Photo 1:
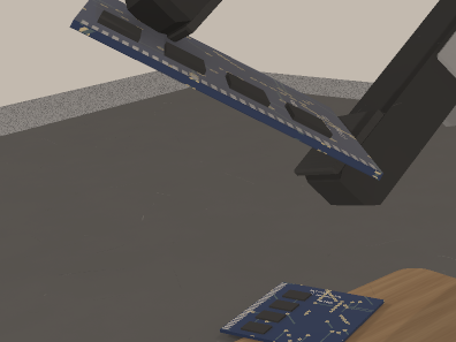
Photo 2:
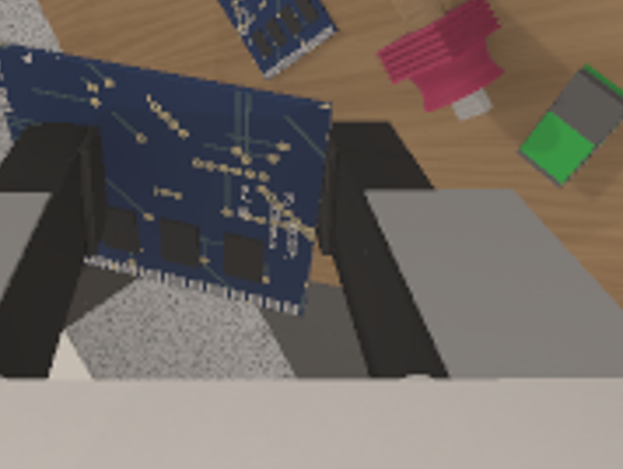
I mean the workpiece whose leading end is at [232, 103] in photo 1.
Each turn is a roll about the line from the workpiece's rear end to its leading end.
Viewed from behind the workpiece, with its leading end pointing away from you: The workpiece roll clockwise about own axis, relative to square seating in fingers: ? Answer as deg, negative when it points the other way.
17.3
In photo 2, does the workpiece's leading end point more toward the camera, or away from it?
away
